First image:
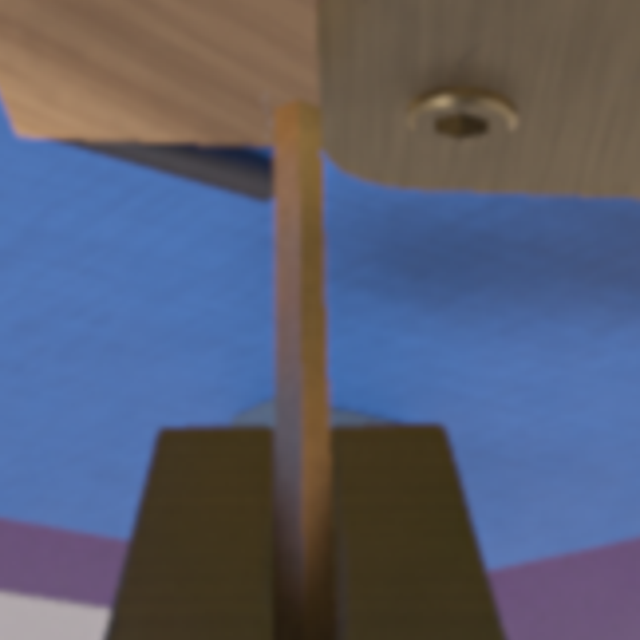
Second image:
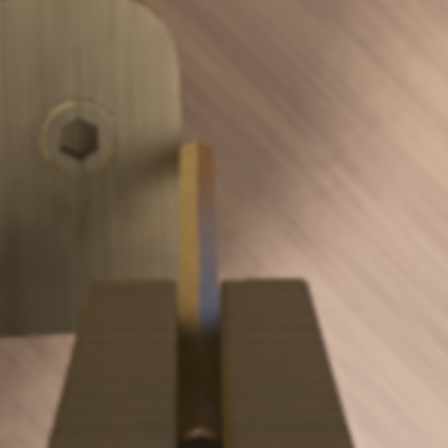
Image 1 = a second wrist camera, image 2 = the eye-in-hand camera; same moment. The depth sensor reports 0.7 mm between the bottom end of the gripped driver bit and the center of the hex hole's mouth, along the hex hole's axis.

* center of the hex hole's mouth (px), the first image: [461, 126]
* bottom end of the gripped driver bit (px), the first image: [298, 115]
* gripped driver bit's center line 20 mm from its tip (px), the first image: [301, 363]
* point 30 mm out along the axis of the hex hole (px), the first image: [456, 593]
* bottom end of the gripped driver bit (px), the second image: [196, 155]
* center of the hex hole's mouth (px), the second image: [79, 139]
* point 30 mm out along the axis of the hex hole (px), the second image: [66, 207]
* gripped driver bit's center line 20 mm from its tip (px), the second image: [198, 284]
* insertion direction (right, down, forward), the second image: [-0.06, -0.06, 1.00]
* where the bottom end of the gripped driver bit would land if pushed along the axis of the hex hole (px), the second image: [196, 154]
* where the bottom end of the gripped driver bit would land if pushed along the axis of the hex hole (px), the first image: [298, 106]

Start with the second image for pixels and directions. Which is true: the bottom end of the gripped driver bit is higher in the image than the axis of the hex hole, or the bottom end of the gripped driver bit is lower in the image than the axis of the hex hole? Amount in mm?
1.6 mm lower

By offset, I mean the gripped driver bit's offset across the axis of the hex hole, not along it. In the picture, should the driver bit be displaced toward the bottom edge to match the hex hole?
No

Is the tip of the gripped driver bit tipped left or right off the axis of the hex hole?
right

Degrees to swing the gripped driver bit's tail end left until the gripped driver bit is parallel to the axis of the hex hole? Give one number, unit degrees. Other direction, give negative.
-3

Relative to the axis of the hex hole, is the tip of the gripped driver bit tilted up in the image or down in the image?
up

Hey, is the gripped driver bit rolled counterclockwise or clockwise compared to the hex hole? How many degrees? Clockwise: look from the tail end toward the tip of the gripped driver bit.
1° clockwise
